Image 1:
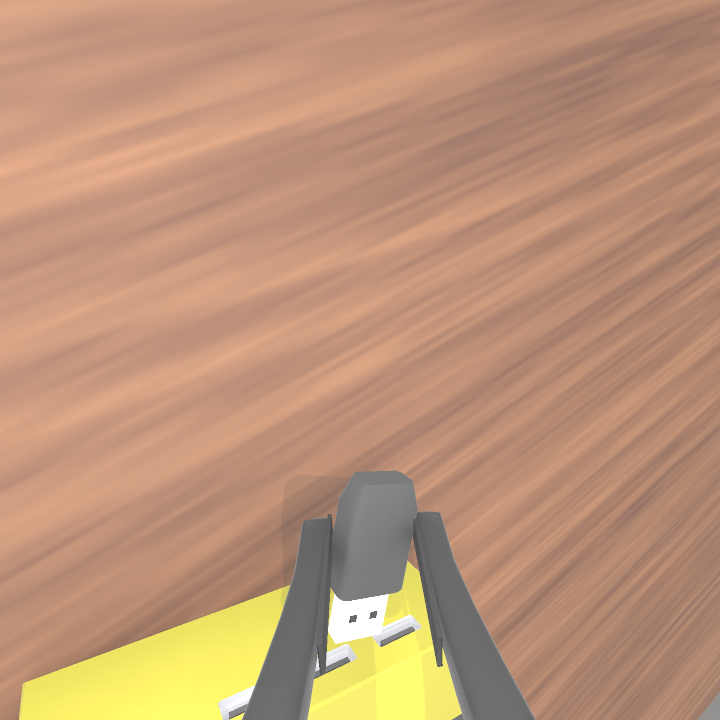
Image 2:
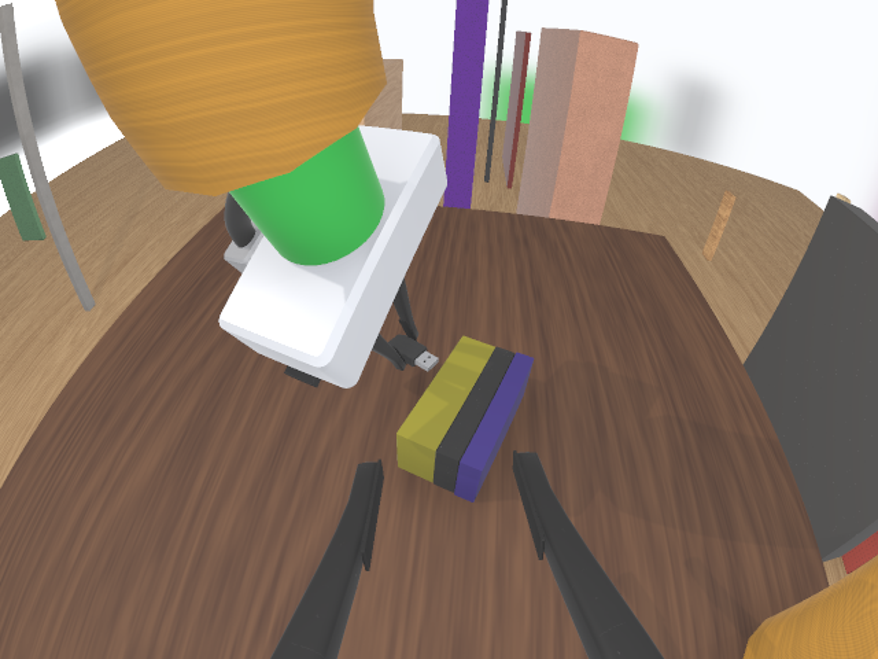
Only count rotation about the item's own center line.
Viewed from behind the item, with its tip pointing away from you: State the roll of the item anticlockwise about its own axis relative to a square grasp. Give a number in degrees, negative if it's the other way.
28.0

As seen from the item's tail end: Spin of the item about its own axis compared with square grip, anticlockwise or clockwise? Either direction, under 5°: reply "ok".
anticlockwise
